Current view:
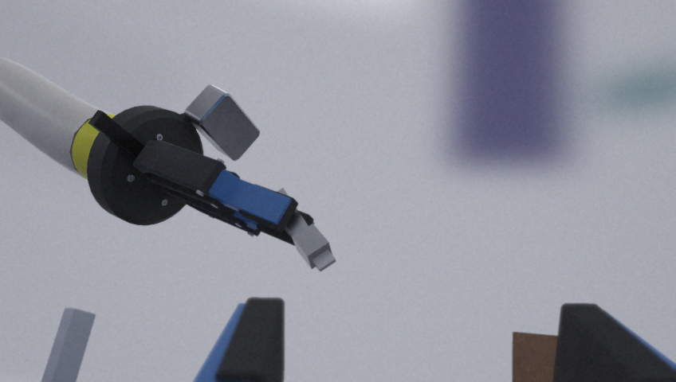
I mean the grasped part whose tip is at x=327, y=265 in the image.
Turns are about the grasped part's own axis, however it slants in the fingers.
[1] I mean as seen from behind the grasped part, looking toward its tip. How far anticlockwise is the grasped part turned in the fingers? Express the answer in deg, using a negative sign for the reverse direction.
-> 16.3
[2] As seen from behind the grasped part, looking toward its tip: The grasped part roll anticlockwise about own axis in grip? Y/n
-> Yes
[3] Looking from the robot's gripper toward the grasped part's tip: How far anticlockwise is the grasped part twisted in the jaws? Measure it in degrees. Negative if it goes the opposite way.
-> 16.3
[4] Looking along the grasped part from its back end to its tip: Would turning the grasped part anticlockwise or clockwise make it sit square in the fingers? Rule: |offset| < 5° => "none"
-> Clockwise
